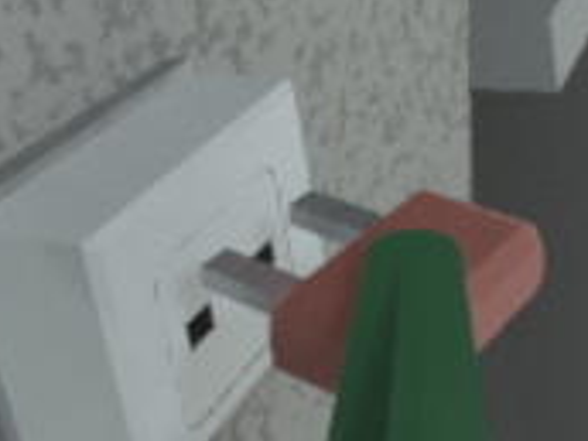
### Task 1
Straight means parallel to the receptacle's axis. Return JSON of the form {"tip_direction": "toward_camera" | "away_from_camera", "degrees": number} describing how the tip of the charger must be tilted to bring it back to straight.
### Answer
{"tip_direction": "toward_camera", "degrees": 5.3}
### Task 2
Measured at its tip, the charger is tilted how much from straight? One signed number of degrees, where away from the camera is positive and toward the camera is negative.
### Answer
+5.3°
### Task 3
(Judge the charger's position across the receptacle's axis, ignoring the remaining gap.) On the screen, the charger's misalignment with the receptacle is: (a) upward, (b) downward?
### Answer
(a) upward
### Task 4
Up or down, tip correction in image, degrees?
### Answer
Down 12.9°
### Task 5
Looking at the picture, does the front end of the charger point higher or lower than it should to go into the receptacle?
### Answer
higher
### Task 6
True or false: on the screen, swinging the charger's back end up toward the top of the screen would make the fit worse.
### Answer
False
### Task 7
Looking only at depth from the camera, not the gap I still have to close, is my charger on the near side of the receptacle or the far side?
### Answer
It's on the near side.
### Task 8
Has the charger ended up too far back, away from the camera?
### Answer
No
